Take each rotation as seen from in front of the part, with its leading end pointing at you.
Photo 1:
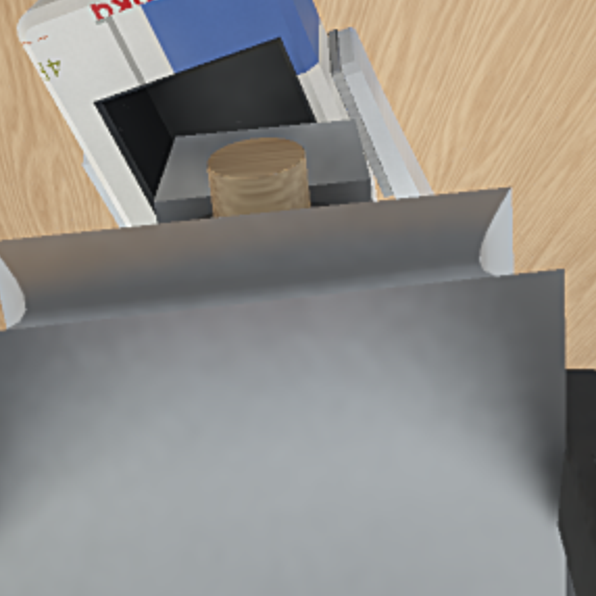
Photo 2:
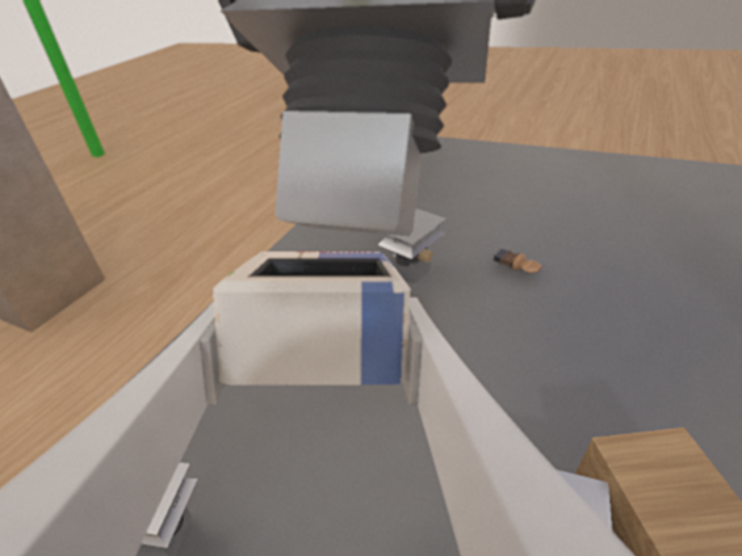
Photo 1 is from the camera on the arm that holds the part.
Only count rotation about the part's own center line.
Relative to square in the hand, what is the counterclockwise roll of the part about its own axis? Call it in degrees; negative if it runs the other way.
-4
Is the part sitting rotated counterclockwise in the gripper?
no
